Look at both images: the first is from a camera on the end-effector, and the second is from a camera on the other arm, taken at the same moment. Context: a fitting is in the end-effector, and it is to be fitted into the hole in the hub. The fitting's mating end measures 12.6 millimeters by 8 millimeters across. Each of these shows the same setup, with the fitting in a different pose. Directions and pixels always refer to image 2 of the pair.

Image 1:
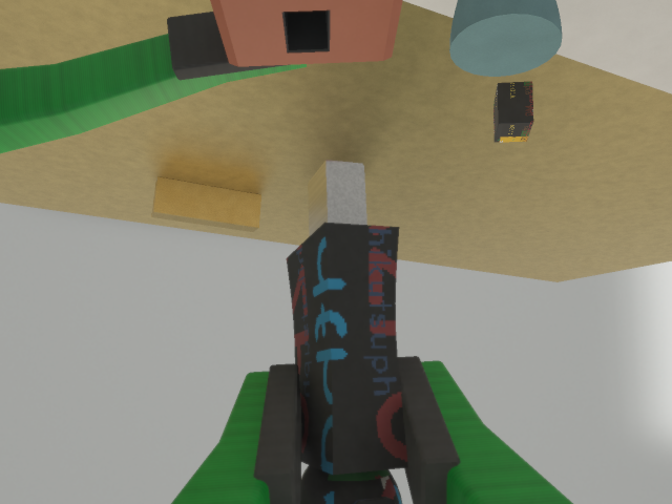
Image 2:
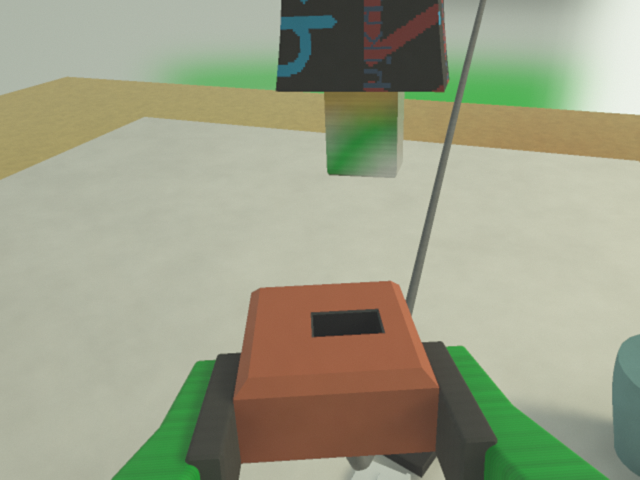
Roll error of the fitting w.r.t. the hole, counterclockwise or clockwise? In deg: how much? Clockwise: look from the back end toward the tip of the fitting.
Clockwise, 18°
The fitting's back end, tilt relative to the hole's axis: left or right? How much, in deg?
0°
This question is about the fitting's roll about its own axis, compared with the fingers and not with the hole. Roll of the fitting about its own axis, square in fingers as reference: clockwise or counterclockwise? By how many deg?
Clockwise, 18°
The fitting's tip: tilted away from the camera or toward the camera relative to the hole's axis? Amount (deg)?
Away, 1°
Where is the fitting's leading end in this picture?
(365, 170)
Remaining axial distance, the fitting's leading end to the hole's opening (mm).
30 mm

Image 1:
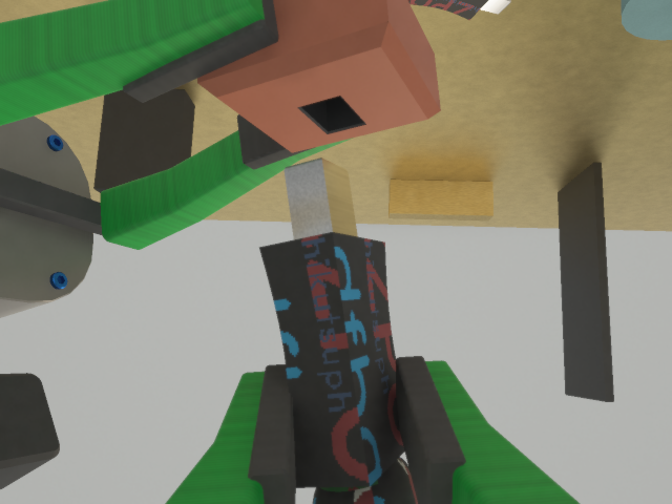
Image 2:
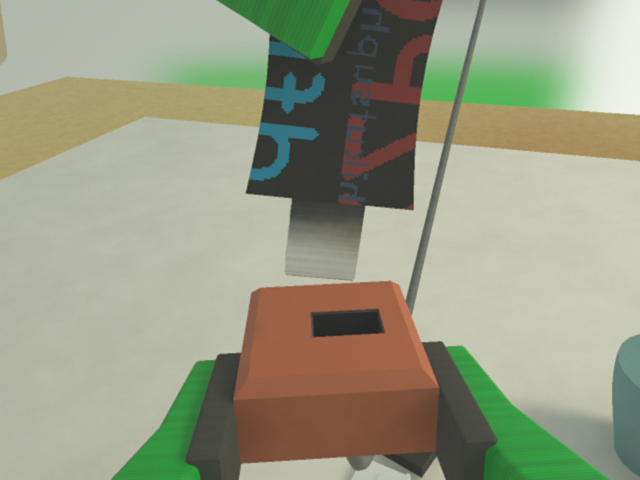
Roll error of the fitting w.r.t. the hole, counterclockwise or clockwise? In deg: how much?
0°
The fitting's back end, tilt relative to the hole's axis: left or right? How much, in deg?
Right, 9°
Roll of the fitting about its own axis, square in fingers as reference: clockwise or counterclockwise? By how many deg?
Counterclockwise, 25°
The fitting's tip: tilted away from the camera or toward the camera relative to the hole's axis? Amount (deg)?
Toward, 2°
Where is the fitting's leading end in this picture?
(318, 269)
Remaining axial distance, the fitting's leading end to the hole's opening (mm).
13 mm

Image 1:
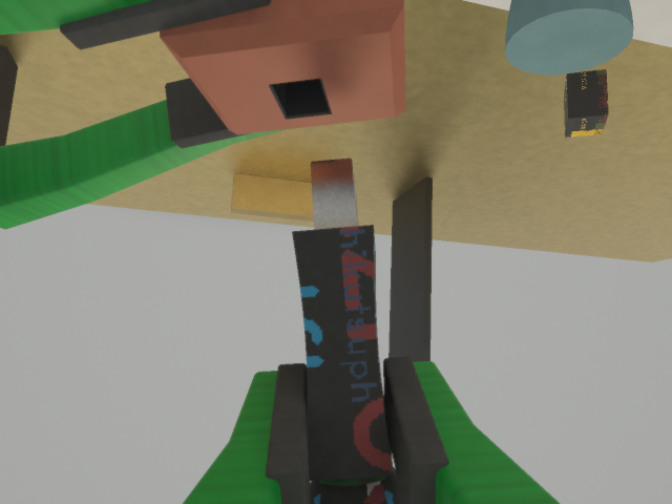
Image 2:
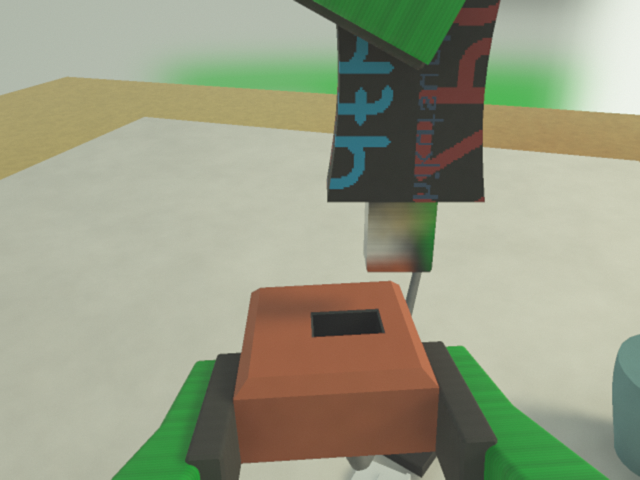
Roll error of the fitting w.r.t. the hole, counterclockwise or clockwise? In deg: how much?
Clockwise, 2°
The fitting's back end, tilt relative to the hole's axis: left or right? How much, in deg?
Right, 2°
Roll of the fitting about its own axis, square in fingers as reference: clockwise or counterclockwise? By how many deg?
Counterclockwise, 6°
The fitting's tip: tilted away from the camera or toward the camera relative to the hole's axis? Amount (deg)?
0°
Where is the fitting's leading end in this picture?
(396, 263)
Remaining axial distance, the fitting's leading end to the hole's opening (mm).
10 mm

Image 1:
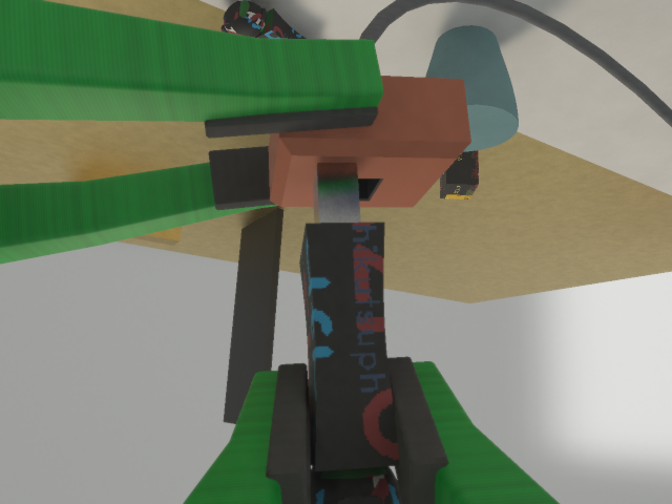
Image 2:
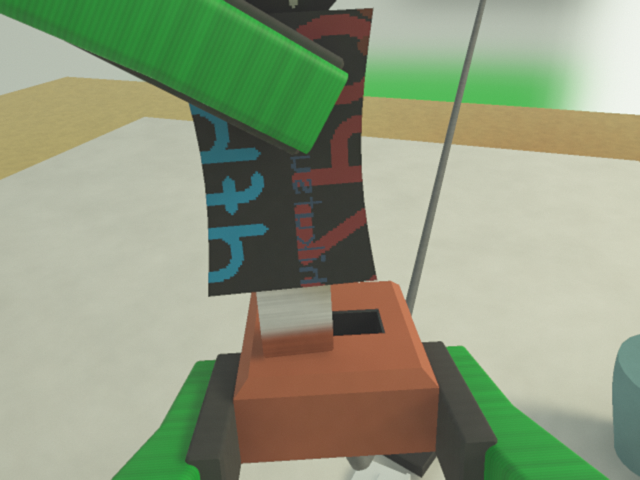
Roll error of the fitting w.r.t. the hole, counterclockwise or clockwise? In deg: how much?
Counterclockwise, 3°
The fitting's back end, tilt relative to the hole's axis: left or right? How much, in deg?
Left, 1°
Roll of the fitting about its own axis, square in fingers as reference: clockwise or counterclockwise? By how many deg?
Clockwise, 5°
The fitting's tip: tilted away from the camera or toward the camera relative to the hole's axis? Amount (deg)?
Away, 1°
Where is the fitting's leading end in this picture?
(297, 342)
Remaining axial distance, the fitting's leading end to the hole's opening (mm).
0 mm

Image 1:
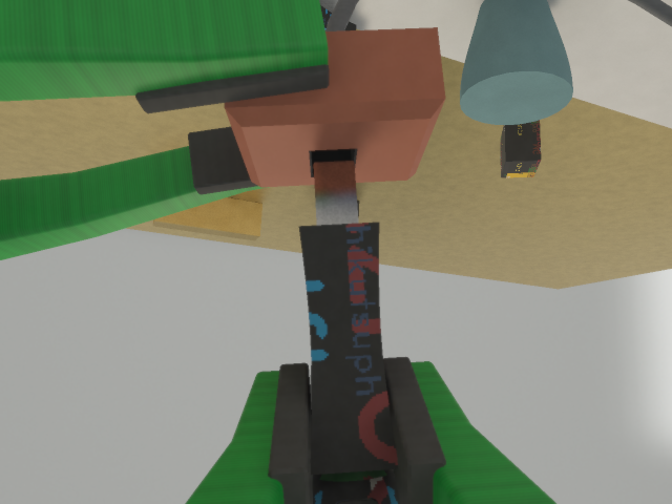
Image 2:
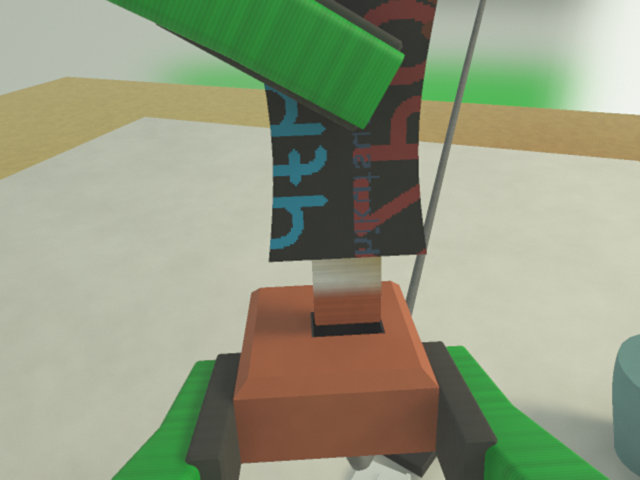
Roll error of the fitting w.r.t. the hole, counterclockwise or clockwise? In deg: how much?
0°
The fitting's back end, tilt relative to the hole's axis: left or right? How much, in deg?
0°
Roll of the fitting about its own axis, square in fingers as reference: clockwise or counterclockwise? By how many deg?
0°
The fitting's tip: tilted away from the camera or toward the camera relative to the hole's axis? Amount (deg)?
0°
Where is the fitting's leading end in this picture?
(346, 313)
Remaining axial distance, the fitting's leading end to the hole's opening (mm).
2 mm

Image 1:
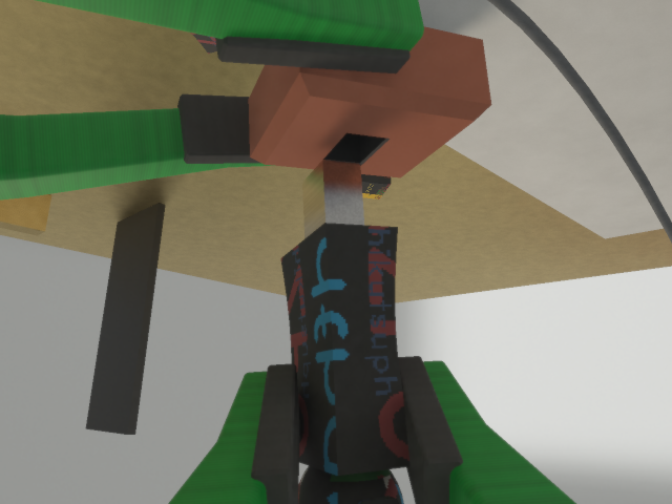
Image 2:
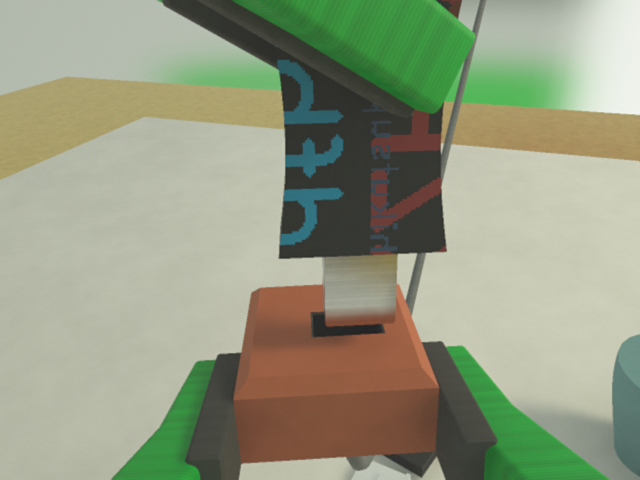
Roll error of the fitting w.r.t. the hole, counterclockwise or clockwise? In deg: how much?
Counterclockwise, 1°
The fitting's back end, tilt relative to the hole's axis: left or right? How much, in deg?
Right, 1°
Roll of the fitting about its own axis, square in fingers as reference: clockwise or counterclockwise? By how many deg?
Clockwise, 20°
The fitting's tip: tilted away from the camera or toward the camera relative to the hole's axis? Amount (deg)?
0°
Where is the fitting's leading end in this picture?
(357, 314)
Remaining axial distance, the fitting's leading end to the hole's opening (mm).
5 mm
